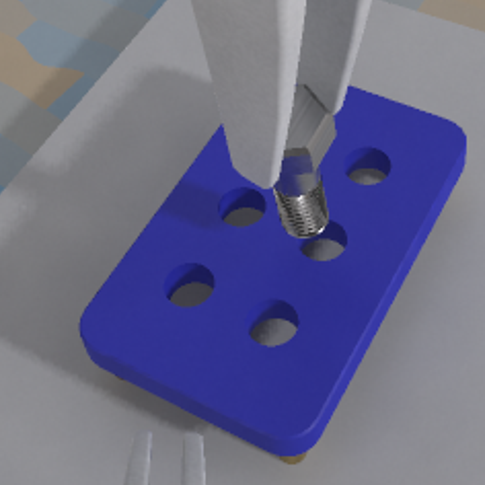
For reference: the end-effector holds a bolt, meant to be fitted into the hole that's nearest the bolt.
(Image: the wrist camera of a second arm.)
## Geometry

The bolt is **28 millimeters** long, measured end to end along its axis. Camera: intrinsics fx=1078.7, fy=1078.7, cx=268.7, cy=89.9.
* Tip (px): x=304, y=218
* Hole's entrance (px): x=322, y=239
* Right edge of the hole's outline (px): x=347, y=237
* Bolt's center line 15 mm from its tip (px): x=293, y=168
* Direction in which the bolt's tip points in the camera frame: [0.14, 0.61, 0.78]
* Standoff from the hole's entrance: 0.93 cm
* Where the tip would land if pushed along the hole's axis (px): x=307, y=250
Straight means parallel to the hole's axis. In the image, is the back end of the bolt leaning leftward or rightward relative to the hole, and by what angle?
Leftward, 4°
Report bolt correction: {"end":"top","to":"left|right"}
{"end":"top","to":"right"}
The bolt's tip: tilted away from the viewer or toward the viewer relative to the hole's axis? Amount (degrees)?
4° away
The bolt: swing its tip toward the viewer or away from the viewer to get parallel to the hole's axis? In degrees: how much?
4° toward
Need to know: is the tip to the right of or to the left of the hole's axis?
Left
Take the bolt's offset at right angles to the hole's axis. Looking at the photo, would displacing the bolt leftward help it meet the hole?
No
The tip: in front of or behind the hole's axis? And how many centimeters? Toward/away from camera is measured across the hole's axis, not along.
0.21 cm in front
